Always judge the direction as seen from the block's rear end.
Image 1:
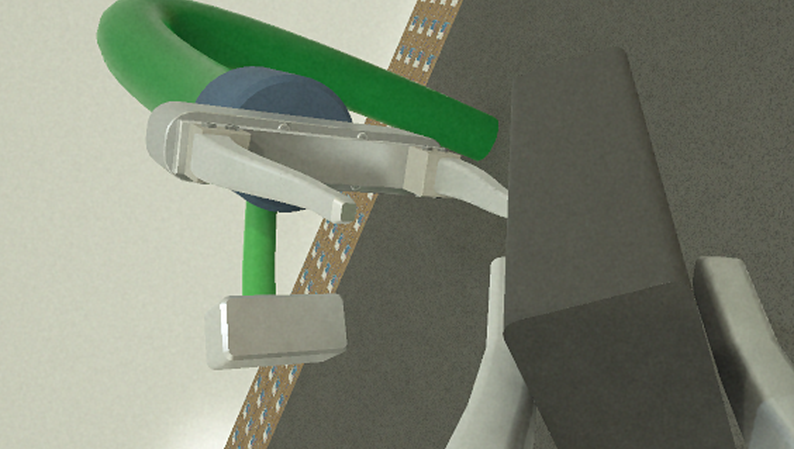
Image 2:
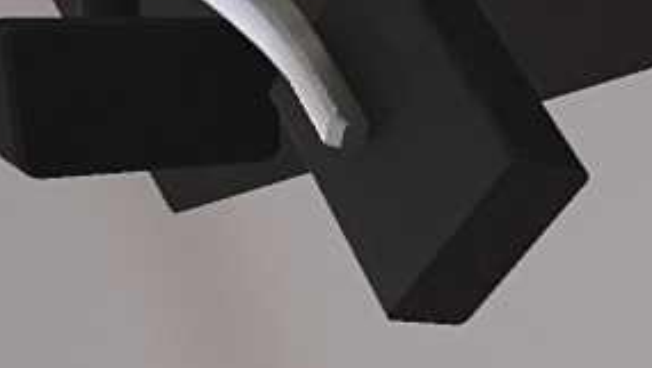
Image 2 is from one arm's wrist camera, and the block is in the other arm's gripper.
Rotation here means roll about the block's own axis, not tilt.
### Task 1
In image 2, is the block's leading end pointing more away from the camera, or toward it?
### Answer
Toward
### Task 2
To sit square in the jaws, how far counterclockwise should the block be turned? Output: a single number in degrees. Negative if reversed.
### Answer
-19
